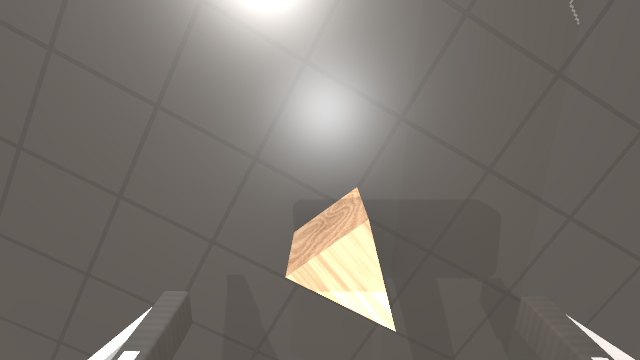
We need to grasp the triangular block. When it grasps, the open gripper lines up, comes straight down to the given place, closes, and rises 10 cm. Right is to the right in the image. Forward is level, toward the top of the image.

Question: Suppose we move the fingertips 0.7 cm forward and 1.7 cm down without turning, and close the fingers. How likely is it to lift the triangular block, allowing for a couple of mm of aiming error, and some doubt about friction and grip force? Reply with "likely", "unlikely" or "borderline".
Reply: likely

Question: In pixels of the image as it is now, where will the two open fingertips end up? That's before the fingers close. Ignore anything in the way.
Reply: (208, 256) and (491, 260)

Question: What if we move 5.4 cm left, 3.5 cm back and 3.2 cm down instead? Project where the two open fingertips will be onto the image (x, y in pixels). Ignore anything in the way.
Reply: (99, 328) and (326, 331)
